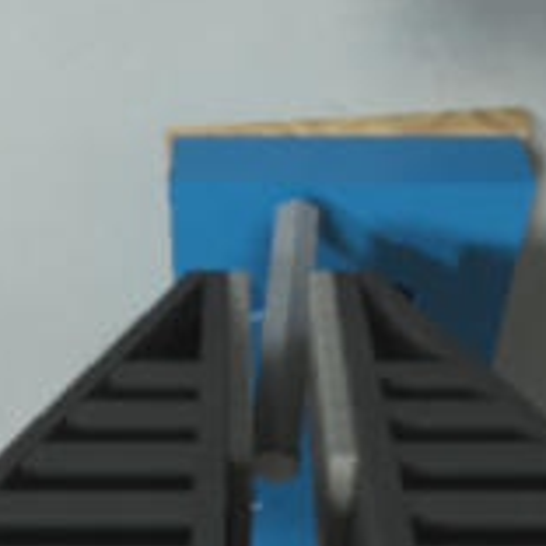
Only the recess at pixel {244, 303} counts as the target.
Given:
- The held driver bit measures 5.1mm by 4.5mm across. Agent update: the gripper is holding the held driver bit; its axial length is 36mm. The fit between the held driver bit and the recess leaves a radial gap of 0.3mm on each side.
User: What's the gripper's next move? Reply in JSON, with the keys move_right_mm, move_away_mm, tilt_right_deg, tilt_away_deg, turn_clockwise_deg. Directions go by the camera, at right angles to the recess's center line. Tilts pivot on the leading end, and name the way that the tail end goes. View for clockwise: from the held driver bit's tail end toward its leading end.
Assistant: {"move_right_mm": -6.4, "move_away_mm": 14.7, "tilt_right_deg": 5, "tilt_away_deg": 0, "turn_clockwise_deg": 0}
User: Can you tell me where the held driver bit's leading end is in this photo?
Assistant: (297, 215)
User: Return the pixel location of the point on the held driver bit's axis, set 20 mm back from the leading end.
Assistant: (285, 338)
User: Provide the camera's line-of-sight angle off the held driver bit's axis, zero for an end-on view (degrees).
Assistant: 36°
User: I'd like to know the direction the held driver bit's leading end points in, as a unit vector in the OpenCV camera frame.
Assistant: [0.10, -0.70, 0.70]
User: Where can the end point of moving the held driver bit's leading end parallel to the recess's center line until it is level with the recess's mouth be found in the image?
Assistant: (296, 201)
